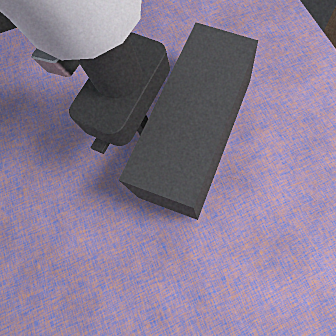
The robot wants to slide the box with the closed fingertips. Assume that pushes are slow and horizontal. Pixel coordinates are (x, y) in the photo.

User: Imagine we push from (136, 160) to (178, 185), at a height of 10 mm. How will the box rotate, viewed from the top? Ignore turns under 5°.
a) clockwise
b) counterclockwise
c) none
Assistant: b
